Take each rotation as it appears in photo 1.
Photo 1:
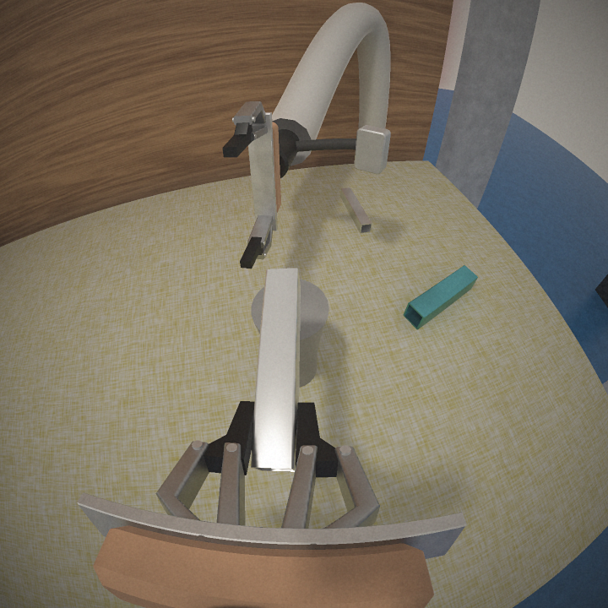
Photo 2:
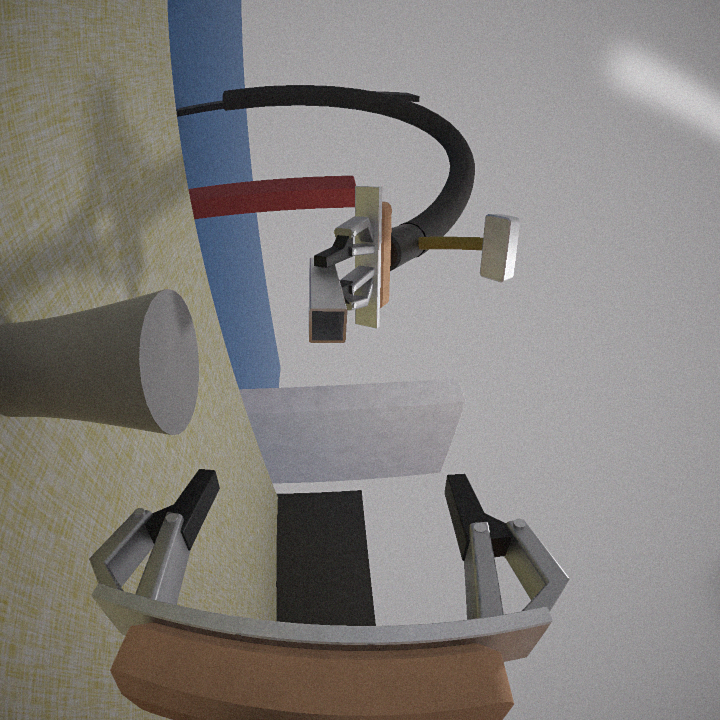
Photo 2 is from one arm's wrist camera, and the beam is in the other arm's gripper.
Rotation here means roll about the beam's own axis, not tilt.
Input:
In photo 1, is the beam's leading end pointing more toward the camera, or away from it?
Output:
Away
